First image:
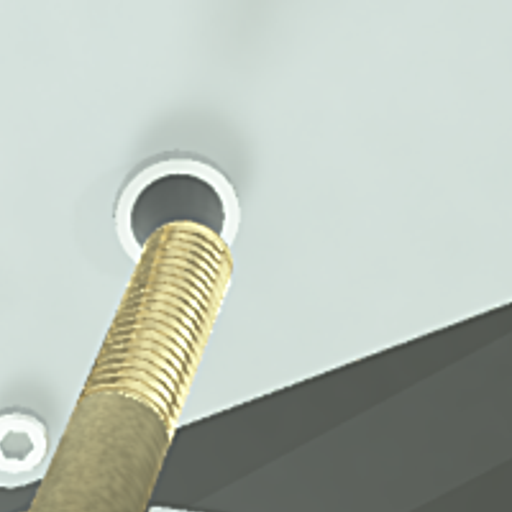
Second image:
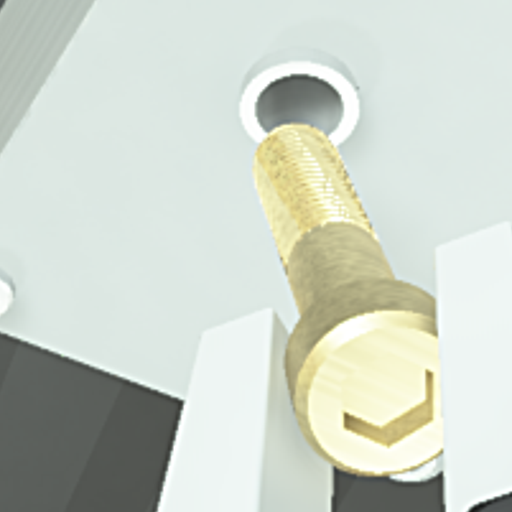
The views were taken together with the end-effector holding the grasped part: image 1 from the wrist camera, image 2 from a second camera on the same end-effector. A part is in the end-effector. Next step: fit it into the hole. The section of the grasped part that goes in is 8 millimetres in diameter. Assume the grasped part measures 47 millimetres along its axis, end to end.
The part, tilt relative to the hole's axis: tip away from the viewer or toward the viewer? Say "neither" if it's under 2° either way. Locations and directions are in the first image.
Toward

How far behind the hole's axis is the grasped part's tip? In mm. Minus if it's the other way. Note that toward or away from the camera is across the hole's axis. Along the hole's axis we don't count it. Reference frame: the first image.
0.6

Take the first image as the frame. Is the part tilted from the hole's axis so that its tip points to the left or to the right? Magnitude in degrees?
Right, 20°
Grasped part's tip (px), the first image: (189, 258)
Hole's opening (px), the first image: (177, 218)
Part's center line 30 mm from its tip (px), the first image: (99, 481)
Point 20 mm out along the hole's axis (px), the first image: (199, 310)
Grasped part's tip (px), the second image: (294, 163)
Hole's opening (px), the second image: (299, 110)
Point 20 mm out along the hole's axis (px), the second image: (303, 254)
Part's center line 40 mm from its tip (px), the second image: (370, 355)
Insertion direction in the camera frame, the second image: [-0.05, -0.68, 0.74]
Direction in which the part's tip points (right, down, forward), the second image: [-0.18, -0.38, 0.91]
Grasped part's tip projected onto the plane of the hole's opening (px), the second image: (293, 108)
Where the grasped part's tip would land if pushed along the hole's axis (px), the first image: (181, 223)
